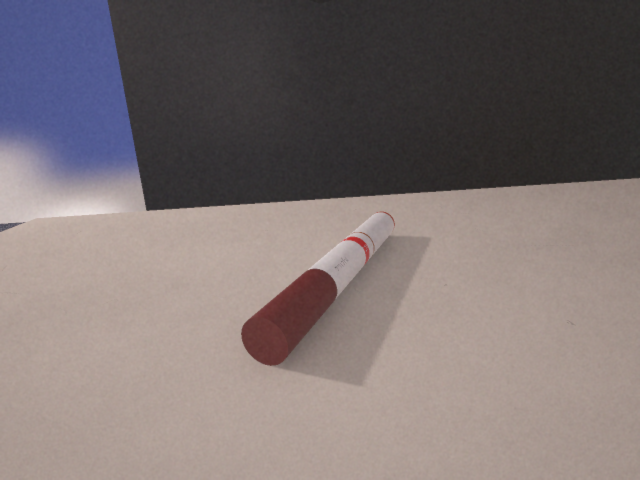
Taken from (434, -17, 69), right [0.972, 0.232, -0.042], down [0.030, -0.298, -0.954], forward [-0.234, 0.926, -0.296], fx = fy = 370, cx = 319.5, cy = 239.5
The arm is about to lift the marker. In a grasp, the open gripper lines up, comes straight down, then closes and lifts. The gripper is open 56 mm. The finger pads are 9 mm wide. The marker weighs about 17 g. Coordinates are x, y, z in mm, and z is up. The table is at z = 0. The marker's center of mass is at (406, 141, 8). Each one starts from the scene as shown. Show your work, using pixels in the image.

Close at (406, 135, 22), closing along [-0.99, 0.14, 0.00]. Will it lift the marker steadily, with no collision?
Open fingertips: (284, 231) and (406, 240)
Their height above the table: 22 mm
Way in: clear.
Between the pads: nothing. They close 6 mm short of it.
Answer: No

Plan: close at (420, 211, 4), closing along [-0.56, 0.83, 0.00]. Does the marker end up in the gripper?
Open fingertips: (365, 219) and (411, 240)
Their height above the table: 4 mm
Way in: clear.
The fingers overlap it by 12 mm from their tips.
They only catch its edge, so the first finger pushes it aside.
Answer: No

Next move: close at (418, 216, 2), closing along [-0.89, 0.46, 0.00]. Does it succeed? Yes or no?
Open fingertips: (348, 224) and (423, 236)
Their height above the table: 2 mm
Way in: clear.
The fingers overlap it by 12 mm from their tips.
They only catch its edge, so the first finger pushes it aside.
Answer: No

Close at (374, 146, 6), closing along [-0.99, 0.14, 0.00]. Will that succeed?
Open fingertips: (235, 255) and (336, 265)
Their height above the table: 6 mm
Way in: a finger hits the marker at (348, 241).
Answer: No
